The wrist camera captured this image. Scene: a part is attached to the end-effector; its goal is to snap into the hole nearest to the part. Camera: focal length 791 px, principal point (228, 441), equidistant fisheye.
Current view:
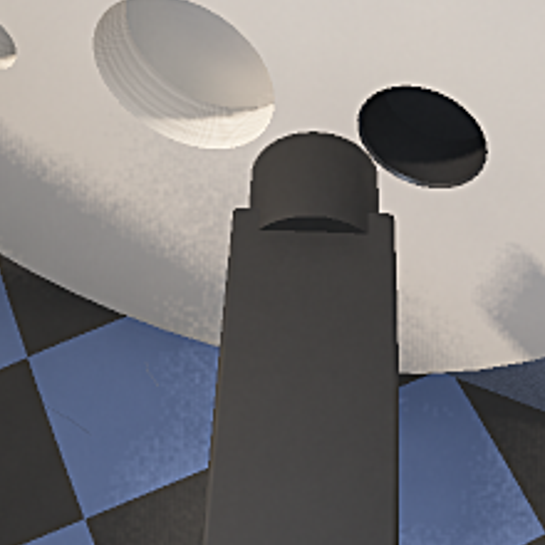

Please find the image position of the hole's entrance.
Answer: (421, 139)
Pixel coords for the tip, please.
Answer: (314, 172)
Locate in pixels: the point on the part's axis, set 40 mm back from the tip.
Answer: (302, 490)
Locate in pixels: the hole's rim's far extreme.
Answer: (401, 176)
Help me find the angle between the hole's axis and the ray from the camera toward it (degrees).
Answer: 44°
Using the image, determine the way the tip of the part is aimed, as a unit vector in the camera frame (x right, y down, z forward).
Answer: [0.08, -0.93, 0.37]
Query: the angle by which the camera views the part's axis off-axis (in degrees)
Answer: 49°
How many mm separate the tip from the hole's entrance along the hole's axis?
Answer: 11.7 mm
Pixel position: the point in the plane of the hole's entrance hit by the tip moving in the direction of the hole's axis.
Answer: (346, 113)
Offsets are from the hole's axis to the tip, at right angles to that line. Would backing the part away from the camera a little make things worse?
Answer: Yes
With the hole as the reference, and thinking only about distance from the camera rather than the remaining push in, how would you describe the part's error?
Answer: Further from the camera than the target
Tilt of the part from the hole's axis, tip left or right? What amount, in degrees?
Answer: Left, 19°
